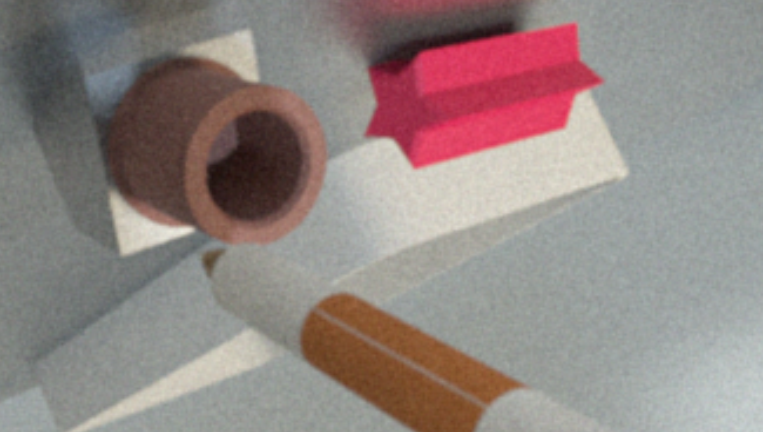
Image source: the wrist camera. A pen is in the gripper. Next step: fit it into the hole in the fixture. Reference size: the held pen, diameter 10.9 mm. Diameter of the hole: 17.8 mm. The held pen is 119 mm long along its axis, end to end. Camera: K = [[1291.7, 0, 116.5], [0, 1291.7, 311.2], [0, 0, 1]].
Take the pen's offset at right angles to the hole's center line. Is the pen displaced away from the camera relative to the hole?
No
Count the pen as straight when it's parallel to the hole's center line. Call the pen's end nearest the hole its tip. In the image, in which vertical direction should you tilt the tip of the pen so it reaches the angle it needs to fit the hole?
Down
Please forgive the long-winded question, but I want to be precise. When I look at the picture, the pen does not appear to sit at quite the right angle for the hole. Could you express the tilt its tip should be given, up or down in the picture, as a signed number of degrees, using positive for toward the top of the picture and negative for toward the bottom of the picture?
-2°
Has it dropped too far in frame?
Yes
